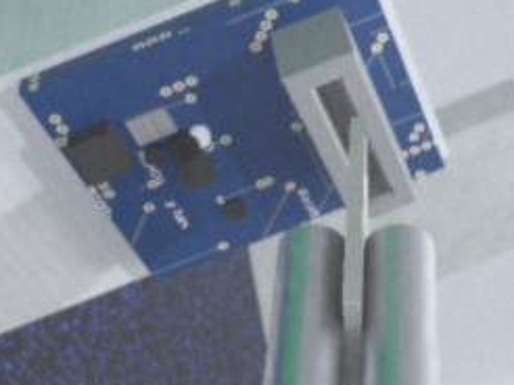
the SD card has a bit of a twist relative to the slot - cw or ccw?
cw
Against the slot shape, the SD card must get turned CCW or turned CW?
CCW
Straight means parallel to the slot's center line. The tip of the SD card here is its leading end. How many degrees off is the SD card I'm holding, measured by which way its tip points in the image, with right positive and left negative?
13°
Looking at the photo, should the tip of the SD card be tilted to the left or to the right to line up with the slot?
To the left.
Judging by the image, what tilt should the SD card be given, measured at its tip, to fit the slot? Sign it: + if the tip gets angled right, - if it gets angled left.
-13°
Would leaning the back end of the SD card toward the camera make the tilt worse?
No
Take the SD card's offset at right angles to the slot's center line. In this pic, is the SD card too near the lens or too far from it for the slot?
Too near
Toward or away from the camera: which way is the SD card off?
Toward the camera
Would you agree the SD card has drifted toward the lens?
Yes
